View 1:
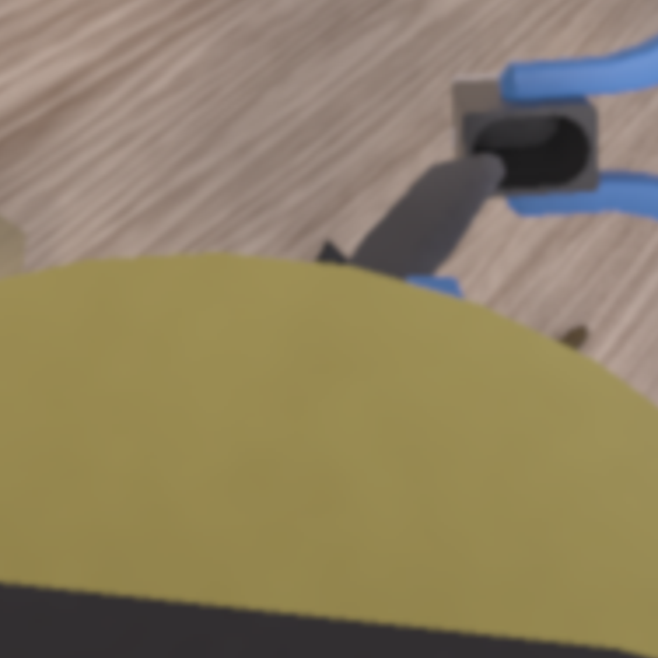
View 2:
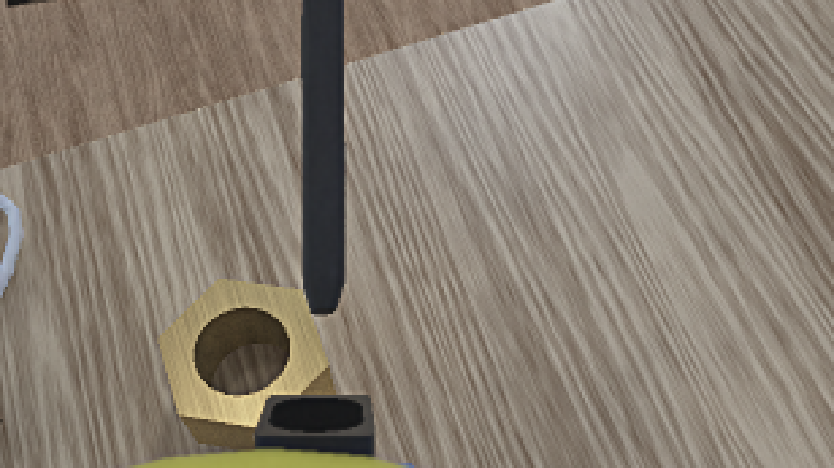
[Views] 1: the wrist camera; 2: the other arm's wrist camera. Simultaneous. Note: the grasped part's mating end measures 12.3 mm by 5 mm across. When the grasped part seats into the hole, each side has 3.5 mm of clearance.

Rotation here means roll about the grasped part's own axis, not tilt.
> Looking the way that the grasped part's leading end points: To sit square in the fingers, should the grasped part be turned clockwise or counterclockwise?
Clockwise
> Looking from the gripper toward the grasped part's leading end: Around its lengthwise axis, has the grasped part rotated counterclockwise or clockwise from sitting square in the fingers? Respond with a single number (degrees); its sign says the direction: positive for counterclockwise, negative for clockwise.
16.1
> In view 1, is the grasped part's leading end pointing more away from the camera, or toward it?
Away
